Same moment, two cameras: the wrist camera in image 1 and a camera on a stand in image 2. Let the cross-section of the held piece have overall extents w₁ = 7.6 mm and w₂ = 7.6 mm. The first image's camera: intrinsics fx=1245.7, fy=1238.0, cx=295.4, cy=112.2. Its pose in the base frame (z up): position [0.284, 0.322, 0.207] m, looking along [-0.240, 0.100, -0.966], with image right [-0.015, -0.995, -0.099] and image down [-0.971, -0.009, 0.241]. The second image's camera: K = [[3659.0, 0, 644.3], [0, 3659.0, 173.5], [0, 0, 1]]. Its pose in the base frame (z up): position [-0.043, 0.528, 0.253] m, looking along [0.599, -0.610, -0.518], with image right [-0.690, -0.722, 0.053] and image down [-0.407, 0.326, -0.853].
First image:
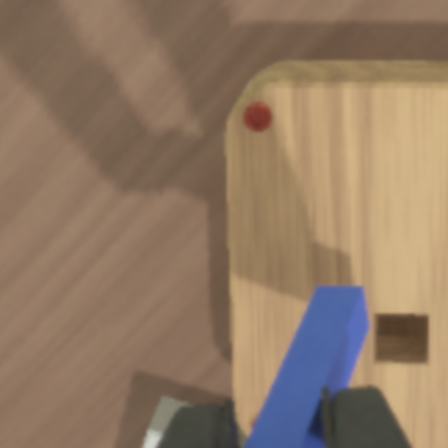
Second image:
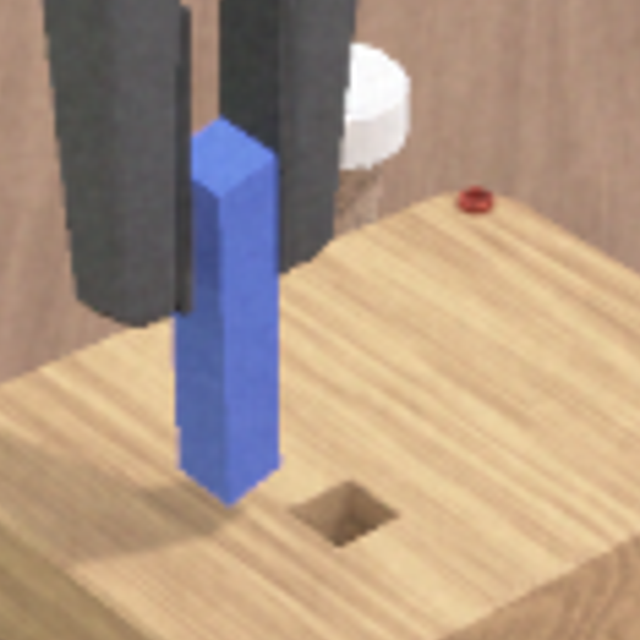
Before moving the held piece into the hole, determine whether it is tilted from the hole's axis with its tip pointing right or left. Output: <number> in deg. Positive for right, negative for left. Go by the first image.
8
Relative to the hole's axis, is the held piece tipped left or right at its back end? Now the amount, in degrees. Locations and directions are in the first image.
Left, 8°
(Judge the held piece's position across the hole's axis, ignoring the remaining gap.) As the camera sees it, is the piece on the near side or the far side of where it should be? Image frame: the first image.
the near side
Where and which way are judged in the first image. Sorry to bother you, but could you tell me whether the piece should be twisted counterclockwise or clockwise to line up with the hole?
Clockwise
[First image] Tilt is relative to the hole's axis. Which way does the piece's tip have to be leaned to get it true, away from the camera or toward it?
Away
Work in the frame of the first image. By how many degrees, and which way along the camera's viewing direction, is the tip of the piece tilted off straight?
11° toward the camera
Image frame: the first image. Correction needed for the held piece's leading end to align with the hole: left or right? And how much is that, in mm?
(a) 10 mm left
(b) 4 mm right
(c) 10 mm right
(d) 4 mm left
c
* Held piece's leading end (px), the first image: (343, 306)
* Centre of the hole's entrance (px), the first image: (401, 338)
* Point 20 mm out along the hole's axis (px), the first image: (399, 394)
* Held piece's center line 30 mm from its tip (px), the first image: (295, 424)
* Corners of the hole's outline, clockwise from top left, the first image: (375, 313), (428, 315), (427, 363), (375, 362)
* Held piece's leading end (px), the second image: (229, 467)
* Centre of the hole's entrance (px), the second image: (343, 511)
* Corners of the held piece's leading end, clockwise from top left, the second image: (178, 468), (230, 429), (280, 467), (228, 507)
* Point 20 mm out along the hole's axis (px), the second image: (345, 356)
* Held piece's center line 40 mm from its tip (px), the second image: (221, 204)
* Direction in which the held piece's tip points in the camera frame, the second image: [-0.06, 0.70, 0.71]
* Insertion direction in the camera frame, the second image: [-0.05, 0.85, 0.52]
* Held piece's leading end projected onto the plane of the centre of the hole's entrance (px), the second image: (229, 510)
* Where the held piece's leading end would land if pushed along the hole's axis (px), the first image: (345, 292)
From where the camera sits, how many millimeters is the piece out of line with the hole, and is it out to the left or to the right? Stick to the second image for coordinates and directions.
12 mm, to the left
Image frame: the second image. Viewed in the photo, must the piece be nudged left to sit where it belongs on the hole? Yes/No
No
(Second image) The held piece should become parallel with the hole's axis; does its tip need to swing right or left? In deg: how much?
Left, 1°
